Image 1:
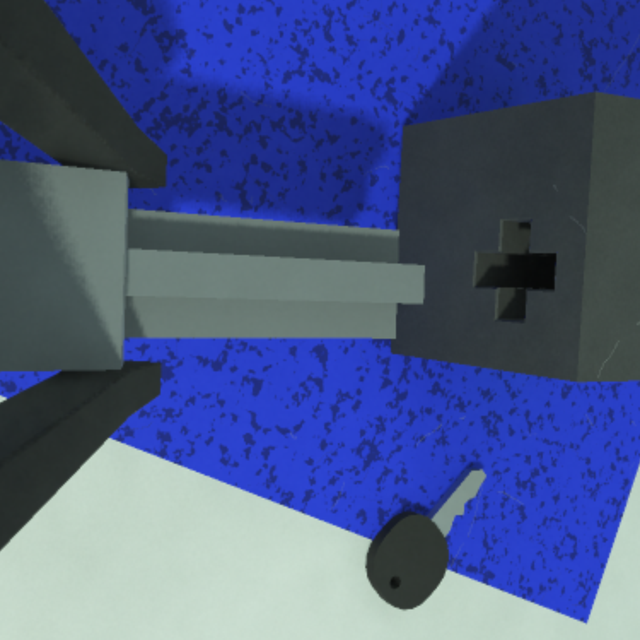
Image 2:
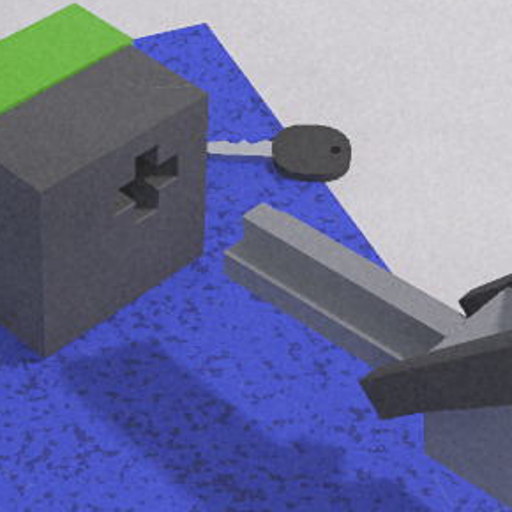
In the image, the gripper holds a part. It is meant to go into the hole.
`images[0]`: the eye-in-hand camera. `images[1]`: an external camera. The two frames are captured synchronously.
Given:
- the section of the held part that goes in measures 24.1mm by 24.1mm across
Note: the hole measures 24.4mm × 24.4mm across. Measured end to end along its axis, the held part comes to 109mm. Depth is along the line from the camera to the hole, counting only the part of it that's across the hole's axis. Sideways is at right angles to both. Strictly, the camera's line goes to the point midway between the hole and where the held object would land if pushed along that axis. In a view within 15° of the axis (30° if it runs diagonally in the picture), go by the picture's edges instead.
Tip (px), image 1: (385, 284)
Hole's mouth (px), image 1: (512, 270)
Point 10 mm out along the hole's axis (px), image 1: (481, 268)
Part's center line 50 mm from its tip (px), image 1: (200, 276)
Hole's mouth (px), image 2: (147, 184)
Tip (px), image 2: (252, 241)
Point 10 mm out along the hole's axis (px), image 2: (170, 200)
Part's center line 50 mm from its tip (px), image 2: (387, 322)
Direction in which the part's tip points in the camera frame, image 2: [-0.73, -0.34, 0.59]
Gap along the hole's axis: 38.4 mm
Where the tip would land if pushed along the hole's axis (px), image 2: (158, 178)
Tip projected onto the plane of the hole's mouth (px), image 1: (509, 289)

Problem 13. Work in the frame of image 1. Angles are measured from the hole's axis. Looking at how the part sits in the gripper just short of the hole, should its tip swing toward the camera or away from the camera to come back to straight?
Its tip should swing 4.1° toward the camera.

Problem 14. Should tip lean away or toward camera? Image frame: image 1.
toward

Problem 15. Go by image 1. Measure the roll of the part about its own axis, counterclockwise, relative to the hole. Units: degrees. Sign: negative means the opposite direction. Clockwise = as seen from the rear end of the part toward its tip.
1.9

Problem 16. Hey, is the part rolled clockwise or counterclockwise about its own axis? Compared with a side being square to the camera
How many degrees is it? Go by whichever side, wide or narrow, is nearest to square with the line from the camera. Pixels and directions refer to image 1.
Counterclockwise, 1.5°

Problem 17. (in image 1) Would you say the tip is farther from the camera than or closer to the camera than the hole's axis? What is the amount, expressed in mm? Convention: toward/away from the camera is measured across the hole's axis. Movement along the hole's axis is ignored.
Farther, 0.5 mm
